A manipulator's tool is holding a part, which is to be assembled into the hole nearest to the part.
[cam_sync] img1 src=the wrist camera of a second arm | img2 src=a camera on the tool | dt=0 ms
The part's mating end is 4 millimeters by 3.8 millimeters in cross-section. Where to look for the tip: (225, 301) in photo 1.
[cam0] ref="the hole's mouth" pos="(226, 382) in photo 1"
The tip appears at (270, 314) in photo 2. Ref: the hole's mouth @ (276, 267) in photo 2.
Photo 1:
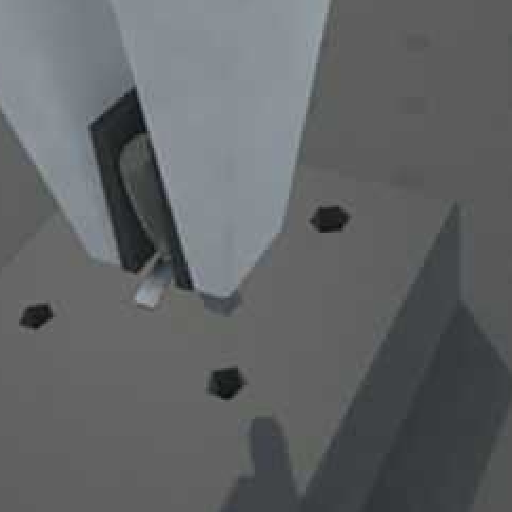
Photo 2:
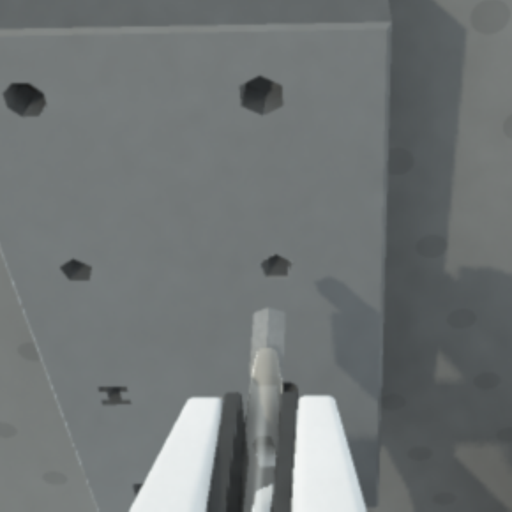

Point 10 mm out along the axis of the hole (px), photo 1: (211, 327)
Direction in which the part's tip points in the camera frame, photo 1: [0.20, 0.57, 0.80]
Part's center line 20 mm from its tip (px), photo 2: (260, 493)
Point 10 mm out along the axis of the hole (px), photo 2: (271, 325)
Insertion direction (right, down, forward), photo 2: [-0.01, -0.54, 0.84]
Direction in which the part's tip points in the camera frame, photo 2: [-0.01, -0.73, 0.68]
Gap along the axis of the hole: 10.9 mm
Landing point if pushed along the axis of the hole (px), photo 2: (275, 250)
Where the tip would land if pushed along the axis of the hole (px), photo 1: (240, 362)

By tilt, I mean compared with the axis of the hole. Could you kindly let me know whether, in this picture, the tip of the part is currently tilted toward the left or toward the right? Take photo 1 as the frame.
The tip is tilted toward the right.

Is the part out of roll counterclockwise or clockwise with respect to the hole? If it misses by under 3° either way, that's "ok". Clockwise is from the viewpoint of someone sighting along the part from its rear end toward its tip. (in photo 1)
ok

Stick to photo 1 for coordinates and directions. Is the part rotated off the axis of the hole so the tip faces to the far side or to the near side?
Far side

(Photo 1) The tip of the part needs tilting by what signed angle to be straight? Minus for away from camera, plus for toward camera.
+11°

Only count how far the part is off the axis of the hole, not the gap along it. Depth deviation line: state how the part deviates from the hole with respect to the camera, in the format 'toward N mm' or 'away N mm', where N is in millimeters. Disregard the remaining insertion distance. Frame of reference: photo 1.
away 2.4 mm

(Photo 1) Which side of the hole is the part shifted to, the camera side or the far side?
The far side, 2.4 mm.
